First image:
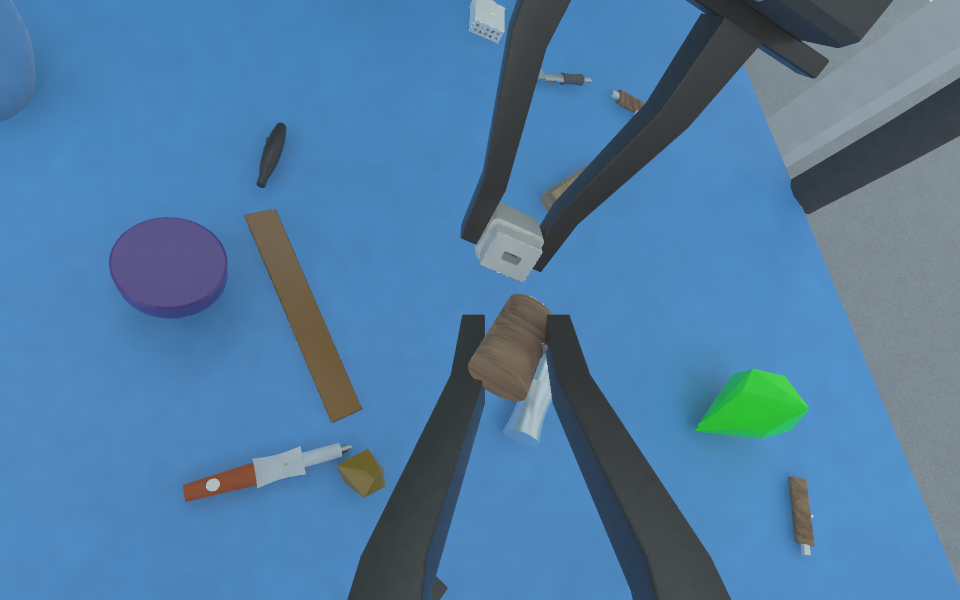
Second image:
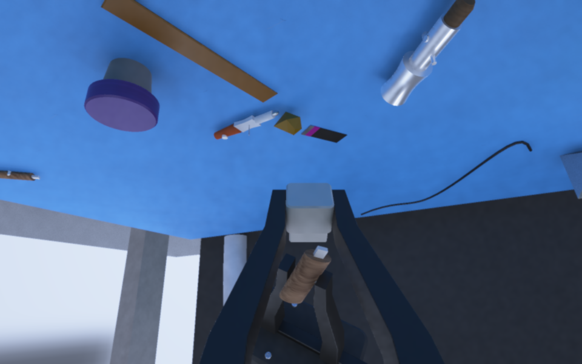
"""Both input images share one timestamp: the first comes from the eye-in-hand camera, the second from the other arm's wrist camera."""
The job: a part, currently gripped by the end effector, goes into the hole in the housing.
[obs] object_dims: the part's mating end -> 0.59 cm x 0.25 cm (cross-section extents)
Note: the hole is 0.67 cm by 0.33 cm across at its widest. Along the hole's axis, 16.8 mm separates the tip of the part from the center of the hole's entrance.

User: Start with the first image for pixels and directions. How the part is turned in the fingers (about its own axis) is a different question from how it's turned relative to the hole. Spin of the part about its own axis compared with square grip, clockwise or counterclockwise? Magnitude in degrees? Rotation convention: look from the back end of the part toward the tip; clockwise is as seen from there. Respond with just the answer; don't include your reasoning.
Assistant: 28 degrees clockwise
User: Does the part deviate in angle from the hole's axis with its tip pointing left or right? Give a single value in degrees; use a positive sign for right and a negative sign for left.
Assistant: 15
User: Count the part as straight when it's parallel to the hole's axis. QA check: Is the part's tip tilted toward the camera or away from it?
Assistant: The tip is tilted 14° away from the camera.
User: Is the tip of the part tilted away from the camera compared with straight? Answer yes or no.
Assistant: yes
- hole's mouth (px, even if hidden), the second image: (307, 231)
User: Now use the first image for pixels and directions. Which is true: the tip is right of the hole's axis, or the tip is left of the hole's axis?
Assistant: right
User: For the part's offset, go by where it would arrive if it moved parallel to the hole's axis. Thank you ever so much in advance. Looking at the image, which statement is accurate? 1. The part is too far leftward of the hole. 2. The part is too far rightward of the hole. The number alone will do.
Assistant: 2
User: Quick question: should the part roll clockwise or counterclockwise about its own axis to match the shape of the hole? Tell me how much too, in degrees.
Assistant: 0 degrees
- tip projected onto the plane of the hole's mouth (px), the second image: (325, 226)
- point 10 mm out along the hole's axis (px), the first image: (513, 273)
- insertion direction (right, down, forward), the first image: [-0.03, -0.56, 0.83]
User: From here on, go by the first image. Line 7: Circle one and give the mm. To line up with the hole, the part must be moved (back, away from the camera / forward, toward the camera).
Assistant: Forward, toward the camera, 8.0 mm
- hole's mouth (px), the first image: (511, 258)
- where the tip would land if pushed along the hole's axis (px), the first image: (529, 275)
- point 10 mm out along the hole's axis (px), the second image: (306, 244)
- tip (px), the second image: (322, 248)
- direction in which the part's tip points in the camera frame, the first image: [0.28, -0.38, 0.88]
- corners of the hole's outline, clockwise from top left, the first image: (504, 250), (522, 258), (517, 266), (500, 258)
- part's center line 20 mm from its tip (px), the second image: (308, 270)
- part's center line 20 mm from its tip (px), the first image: (522, 329)
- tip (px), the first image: (534, 302)
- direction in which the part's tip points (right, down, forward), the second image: [0.35, -0.75, -0.56]
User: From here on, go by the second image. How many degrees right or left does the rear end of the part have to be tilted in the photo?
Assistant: 20° right.
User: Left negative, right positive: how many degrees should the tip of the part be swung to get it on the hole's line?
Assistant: -20°
